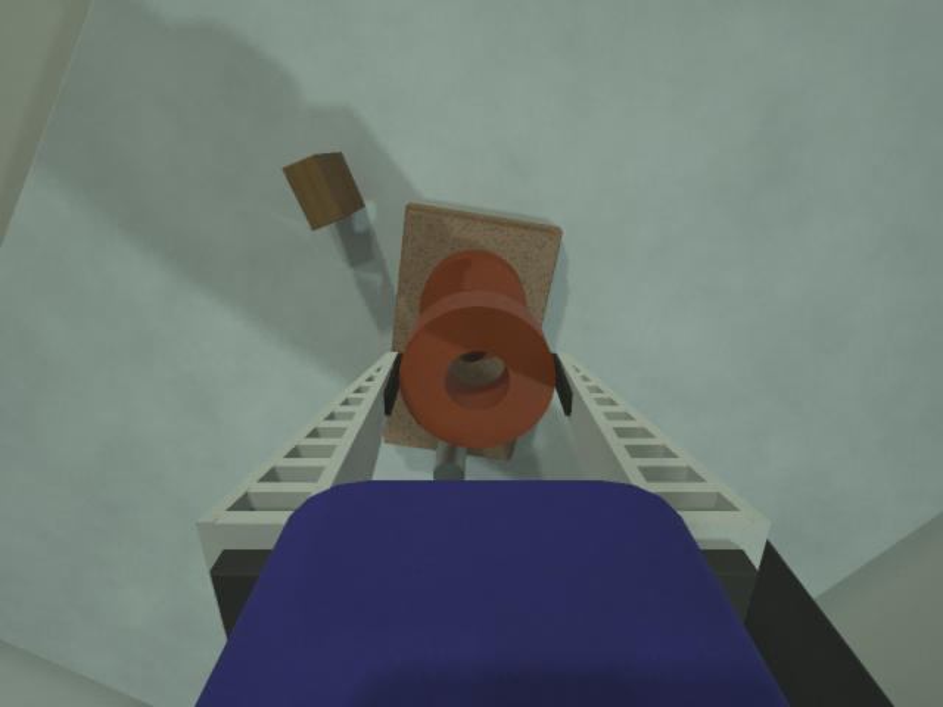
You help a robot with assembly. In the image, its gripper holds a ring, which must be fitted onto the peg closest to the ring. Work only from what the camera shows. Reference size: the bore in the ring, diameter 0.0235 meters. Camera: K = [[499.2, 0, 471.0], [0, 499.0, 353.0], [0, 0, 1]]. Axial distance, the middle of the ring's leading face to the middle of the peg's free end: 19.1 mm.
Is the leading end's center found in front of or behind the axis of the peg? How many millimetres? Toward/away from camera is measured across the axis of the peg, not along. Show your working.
Leading end at [476, 358], peg at [470, 345]
Gap along the axis ≈ 19.1 mm
Pushed straight on, it lands at [477, 341]
Its miss has a component of 5.2 px toward the viewer
Scale that way ≈ 2.15 px/mm
Offset = 5.2 / 2.15 = 2.4 mm
Final answer: 2.4 mm in front
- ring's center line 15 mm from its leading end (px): [477, 374]
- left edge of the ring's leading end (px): [406, 355]
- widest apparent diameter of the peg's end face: 36 px
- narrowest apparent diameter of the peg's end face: 33 px
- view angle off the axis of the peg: 22°
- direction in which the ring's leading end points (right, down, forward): [0.00, -0.38, 0.92]
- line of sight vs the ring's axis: 23°
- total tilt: 1°
